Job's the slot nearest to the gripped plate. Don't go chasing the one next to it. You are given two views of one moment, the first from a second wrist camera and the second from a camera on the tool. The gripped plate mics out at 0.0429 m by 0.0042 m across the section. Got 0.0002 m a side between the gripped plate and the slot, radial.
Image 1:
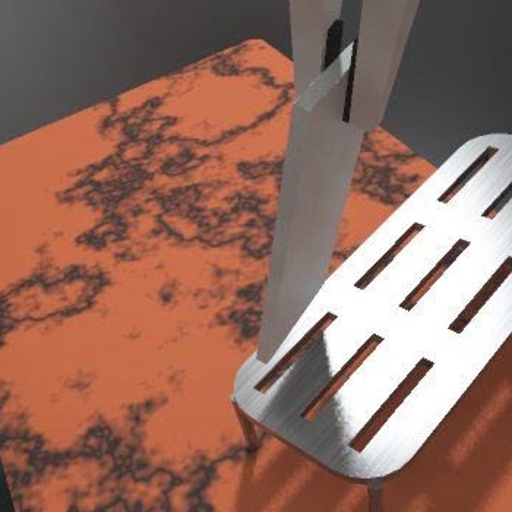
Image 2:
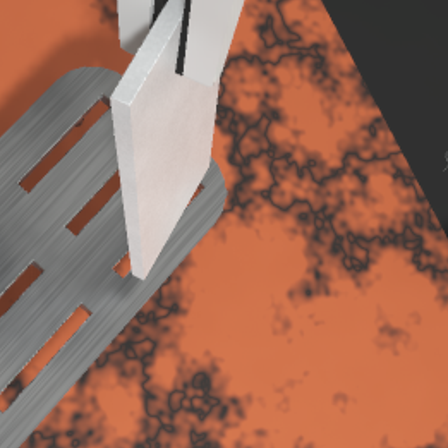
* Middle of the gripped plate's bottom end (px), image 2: (171, 220)
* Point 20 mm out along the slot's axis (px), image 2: (176, 204)

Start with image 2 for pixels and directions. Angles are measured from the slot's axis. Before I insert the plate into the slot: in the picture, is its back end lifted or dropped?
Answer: Lifted

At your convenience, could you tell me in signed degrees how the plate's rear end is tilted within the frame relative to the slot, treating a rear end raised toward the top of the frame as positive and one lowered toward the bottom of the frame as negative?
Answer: +4.9°
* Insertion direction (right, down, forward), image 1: [0.17, 0.58, 0.80]
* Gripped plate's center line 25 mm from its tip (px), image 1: (302, 271)
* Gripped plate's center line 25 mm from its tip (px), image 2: (171, 182)
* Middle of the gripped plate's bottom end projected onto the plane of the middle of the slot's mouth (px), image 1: (296, 345)
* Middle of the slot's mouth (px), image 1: (297, 350)
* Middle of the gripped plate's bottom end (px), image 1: (291, 320)
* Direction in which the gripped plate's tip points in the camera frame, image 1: [-0.09, 0.51, 0.85]
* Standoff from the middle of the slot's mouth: 14 mm
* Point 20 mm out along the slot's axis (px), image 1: (289, 313)

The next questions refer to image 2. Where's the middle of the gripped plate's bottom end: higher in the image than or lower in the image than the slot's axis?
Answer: Lower

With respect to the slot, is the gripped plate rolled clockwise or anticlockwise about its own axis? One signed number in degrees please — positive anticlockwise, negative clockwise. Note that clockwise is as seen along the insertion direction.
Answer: 11.0
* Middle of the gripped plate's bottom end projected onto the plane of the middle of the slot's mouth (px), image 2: (159, 234)

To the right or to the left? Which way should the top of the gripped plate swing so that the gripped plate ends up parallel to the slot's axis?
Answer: Right

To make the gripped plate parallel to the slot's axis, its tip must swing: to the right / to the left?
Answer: Left
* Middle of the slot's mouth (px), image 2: (159, 226)

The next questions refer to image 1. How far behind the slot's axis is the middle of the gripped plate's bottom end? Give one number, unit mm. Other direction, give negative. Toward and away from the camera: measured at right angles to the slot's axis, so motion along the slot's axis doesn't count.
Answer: 3

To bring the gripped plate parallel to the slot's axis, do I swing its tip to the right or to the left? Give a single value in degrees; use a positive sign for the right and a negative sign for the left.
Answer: 14.3
